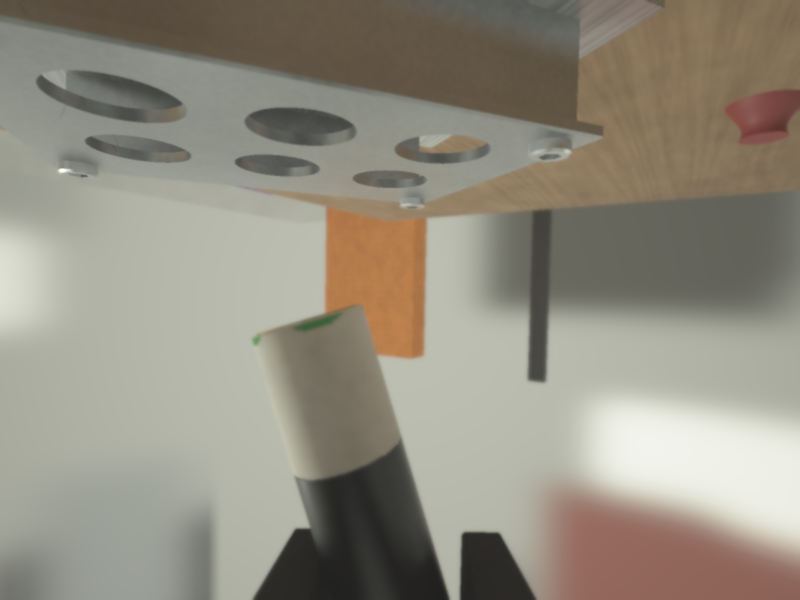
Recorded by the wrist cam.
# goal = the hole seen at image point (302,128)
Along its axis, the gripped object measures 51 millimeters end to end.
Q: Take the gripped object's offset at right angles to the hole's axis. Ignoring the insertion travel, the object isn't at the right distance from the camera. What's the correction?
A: Move it farther from the camera.
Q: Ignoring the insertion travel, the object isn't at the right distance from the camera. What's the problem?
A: It's too close to the camera.
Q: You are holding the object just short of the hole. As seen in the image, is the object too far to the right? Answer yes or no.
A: Yes
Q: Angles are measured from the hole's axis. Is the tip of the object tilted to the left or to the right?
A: The tip is tilted to the left.
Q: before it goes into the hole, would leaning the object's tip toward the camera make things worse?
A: no
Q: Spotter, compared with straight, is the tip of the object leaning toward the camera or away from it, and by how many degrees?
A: Away from the camera, 4°
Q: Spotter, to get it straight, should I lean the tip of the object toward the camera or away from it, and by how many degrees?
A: Toward the camera, 4°
